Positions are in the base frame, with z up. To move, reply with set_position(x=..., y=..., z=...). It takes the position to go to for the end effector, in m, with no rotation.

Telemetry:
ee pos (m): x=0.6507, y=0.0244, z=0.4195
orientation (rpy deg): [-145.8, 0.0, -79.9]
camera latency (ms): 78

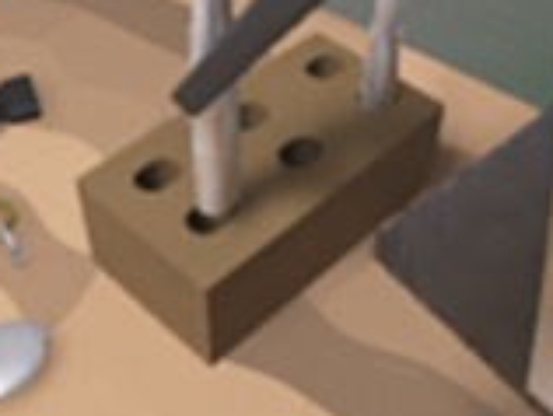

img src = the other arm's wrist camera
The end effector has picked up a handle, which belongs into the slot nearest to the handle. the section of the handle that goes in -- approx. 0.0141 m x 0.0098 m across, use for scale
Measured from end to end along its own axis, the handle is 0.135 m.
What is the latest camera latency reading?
78 ms
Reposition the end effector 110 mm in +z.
set_position(x=0.6507, y=0.0244, z=0.5295)
